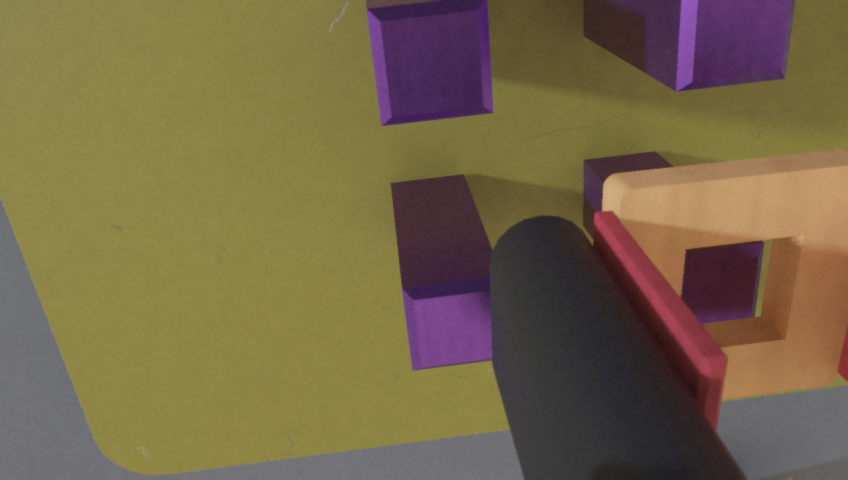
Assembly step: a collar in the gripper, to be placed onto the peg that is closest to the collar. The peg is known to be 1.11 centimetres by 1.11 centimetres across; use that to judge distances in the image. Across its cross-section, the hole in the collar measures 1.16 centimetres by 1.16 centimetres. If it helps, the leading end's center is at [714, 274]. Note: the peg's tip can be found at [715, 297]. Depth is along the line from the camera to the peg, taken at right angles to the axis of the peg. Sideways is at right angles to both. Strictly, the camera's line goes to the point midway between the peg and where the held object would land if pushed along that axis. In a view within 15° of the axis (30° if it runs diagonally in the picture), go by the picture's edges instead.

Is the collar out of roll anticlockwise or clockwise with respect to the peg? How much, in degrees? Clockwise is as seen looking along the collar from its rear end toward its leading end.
clockwise, 2°

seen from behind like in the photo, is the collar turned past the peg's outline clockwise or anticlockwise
clockwise

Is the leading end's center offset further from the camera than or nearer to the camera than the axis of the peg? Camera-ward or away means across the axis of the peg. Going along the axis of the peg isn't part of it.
nearer

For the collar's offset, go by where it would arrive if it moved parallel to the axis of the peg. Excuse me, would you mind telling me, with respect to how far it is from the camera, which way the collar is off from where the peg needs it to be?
Too near the camera

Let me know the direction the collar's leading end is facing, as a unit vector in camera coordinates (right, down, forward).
[-0.12, -0.41, 0.90]

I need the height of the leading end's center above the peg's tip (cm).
0.4 cm

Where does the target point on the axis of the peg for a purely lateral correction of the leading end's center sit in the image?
[734, 318]

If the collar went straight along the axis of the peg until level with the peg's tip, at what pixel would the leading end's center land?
[695, 255]
